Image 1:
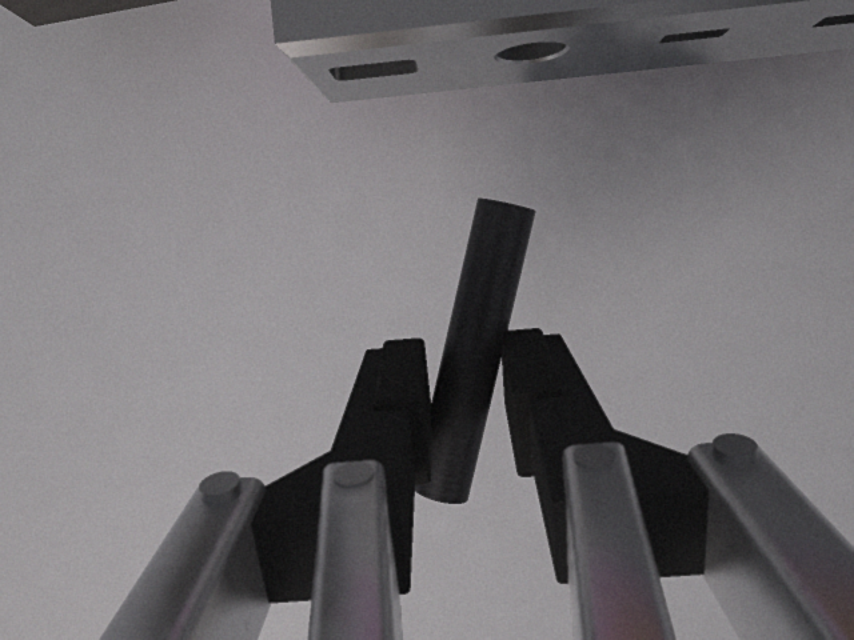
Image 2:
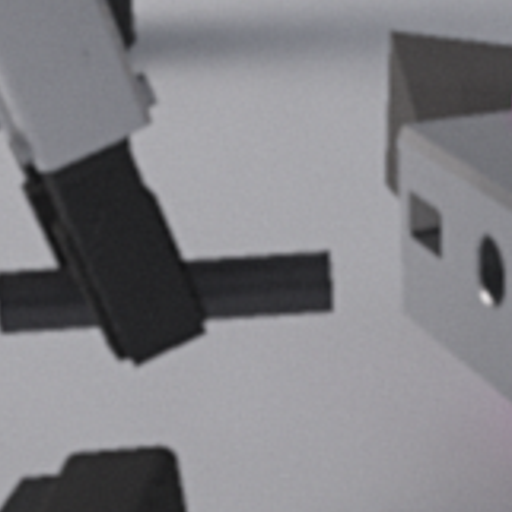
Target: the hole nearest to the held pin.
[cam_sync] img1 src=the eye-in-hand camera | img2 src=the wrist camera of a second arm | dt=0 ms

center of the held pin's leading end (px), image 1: [506, 204]
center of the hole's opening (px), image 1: [531, 53]
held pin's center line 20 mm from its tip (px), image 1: [478, 328]
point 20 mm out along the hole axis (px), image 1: [541, 184]
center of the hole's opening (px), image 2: [489, 270]
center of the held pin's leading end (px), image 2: [332, 281]
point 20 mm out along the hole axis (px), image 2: [363, 290]
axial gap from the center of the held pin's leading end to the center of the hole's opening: 22.7 mm
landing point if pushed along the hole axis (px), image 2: [474, 259]
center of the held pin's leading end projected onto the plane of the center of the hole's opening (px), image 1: [495, 57]

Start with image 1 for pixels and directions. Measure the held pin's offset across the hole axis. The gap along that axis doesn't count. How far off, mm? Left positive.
5.6 mm

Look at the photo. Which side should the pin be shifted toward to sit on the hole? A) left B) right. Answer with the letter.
B

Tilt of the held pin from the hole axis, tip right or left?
right

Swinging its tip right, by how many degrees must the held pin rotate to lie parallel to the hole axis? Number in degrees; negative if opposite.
-18
